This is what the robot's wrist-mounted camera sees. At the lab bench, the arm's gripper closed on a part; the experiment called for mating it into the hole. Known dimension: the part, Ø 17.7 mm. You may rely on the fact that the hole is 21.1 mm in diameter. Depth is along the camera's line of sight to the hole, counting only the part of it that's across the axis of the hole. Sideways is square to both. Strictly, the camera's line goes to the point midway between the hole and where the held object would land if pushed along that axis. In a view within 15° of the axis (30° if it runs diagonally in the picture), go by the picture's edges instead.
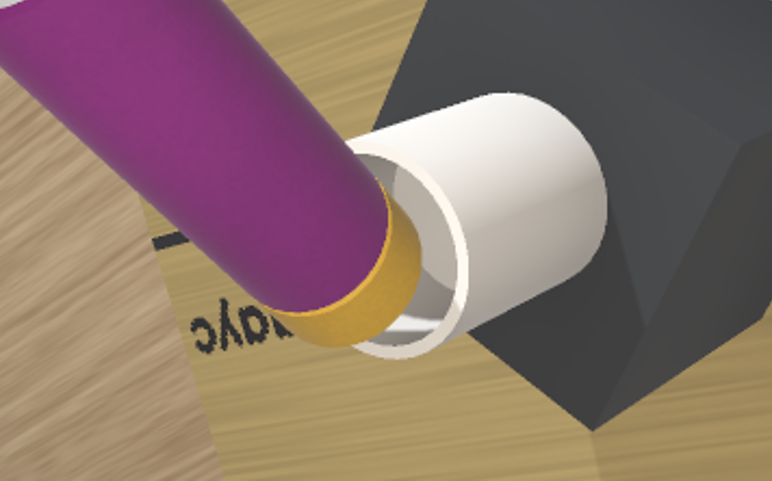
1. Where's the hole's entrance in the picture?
(373, 249)
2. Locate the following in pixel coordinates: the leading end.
(346, 270)
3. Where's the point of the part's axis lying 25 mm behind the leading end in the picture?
(246, 167)
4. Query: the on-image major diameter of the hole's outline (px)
200
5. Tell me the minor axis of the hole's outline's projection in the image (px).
151
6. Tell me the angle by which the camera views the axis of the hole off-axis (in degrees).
38
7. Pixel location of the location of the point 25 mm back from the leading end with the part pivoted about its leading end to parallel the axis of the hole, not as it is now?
(196, 334)
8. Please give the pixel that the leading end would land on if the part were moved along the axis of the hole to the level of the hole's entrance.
(378, 256)
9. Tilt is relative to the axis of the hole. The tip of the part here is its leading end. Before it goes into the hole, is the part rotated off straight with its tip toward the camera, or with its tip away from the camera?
It's rotated with its tip away from the camera.
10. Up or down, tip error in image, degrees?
Down 30°
